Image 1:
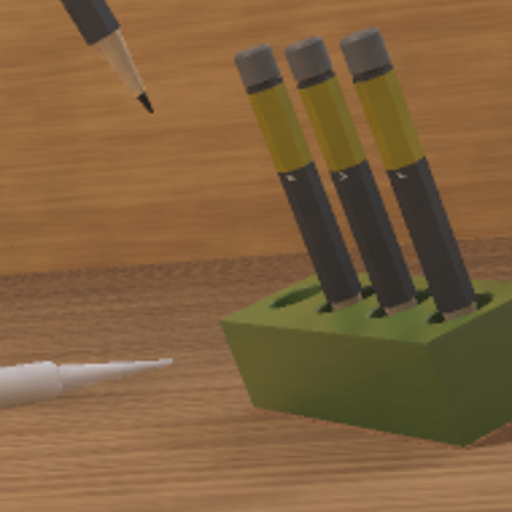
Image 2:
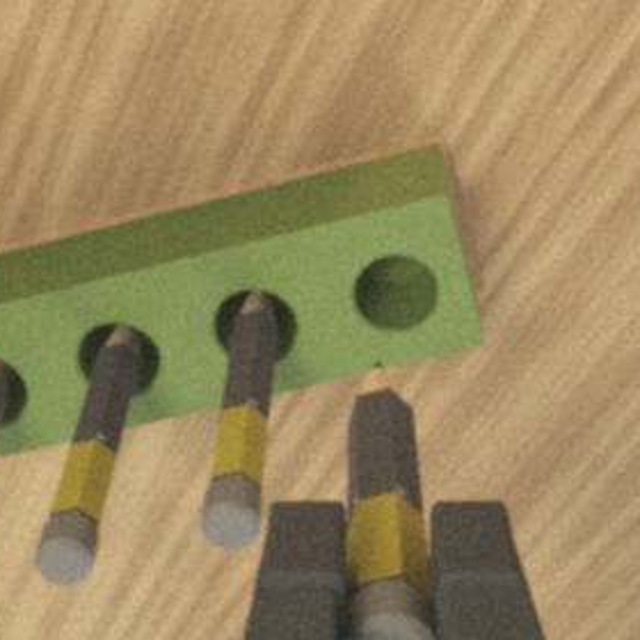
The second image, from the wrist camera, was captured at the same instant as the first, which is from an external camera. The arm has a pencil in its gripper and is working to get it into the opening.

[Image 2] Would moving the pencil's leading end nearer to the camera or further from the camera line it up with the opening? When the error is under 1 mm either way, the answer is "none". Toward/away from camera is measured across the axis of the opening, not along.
Further
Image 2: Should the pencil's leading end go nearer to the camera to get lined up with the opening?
No
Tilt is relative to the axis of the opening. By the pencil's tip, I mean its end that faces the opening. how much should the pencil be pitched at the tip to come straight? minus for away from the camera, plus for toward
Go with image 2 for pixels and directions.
+10°
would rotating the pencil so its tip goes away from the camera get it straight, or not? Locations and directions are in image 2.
no
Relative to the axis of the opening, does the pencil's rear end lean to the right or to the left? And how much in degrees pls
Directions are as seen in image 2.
1° right
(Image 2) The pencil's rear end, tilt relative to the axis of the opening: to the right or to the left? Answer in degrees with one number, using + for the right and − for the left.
1
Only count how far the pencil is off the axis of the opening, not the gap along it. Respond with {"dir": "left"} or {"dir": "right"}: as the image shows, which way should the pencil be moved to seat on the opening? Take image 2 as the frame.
{"dir": "right"}
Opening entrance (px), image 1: (297, 295)
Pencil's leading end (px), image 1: (152, 112)
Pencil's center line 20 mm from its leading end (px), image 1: (114, 51)
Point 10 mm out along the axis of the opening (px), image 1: (285, 264)
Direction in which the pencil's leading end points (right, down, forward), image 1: [0.48, 0.82, 0.32]
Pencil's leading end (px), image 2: (378, 364)
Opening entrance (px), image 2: (395, 295)
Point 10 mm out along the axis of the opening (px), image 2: (396, 316)
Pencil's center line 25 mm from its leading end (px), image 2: (380, 417)
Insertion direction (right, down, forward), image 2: [0.01, -0.55, 0.84]
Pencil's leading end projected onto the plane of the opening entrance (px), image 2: (375, 207)
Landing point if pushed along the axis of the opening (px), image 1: (236, 323)
